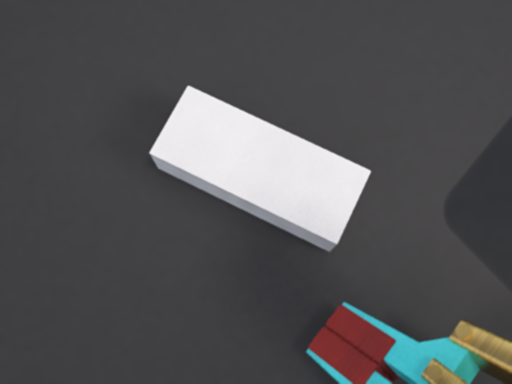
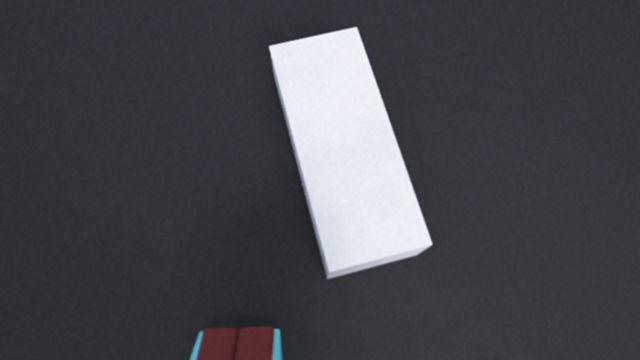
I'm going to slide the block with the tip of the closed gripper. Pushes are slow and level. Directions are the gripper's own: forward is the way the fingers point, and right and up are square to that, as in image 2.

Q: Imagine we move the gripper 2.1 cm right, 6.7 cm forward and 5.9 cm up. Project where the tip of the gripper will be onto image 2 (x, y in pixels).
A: [308, 71]

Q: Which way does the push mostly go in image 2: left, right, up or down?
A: up

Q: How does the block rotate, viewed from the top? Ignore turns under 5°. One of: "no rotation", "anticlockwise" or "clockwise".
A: clockwise

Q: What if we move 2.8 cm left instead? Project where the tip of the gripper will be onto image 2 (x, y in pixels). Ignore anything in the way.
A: [143, 350]

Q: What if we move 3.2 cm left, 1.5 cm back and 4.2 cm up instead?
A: [51, 274]
